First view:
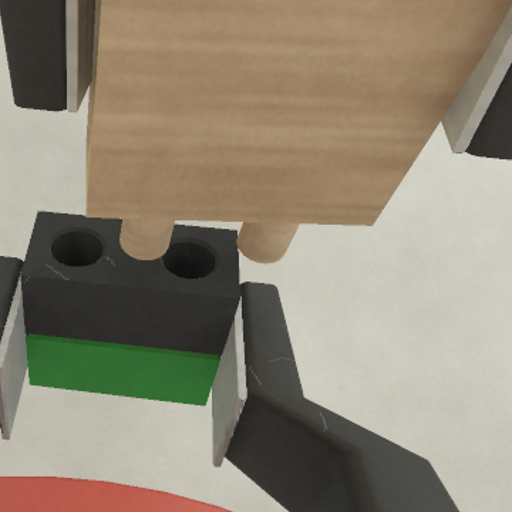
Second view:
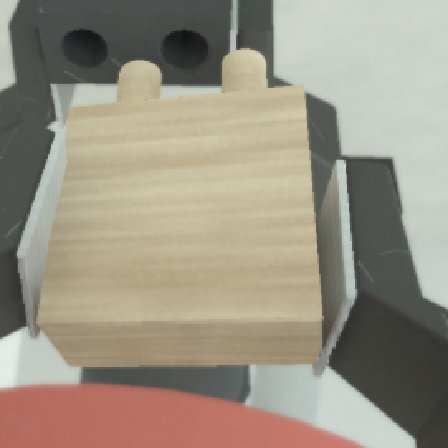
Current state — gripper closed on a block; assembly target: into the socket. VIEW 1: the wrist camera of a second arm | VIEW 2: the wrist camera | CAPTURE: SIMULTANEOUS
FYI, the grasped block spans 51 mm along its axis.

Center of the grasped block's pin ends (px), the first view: (202, 245)
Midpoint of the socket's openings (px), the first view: (132, 251)
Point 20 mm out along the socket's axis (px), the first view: (145, 138)
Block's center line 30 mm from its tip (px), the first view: (260, 62)
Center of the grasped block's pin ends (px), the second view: (191, 68)
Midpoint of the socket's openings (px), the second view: (133, 51)
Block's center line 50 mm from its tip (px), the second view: (182, 341)
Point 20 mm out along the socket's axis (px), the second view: (119, 130)
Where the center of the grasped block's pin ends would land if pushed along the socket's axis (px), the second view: (192, 55)
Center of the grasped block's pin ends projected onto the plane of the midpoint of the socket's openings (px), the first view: (198, 261)
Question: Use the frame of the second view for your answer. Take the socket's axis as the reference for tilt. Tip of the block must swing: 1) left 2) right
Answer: 2
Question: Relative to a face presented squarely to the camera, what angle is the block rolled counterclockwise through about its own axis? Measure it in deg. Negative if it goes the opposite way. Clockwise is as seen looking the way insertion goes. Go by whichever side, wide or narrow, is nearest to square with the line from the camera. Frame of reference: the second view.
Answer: 9.4
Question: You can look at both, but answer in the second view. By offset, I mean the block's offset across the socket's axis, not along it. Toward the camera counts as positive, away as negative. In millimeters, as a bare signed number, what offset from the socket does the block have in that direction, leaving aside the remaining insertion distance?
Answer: 0.8
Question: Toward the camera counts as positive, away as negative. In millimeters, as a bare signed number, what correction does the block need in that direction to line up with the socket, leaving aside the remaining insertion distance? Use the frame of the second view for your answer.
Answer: -0.8
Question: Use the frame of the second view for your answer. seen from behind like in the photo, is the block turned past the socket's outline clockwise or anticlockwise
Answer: anticlockwise
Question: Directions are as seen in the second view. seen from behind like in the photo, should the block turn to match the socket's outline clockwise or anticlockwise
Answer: clockwise
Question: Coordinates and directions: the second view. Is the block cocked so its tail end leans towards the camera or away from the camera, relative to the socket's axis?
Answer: Away
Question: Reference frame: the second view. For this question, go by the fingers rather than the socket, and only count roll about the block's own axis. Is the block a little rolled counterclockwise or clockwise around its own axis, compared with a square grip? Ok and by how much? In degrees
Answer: Counterclockwise, 11.8°
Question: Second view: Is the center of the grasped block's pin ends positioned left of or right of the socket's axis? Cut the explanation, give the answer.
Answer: Right
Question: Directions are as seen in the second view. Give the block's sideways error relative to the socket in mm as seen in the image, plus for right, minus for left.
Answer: +10.2 mm
